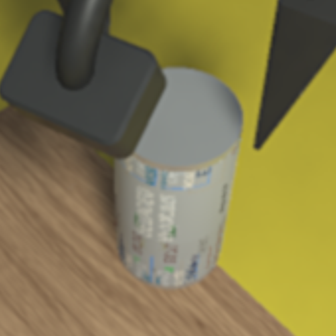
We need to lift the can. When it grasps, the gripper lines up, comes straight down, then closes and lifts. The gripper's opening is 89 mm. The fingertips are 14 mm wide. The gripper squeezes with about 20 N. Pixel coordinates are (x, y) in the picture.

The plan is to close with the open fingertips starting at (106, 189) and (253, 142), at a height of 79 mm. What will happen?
It's held firmly, and lifts cleanly.
